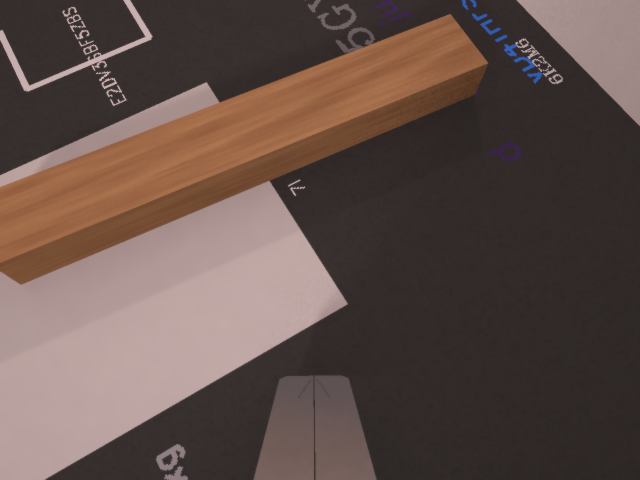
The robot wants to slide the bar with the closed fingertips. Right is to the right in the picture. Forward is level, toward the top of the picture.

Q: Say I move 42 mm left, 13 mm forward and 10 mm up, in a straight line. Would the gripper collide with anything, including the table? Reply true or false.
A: false

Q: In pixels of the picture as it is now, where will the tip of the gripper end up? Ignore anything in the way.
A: (104, 314)

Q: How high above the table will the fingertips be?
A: 15 mm
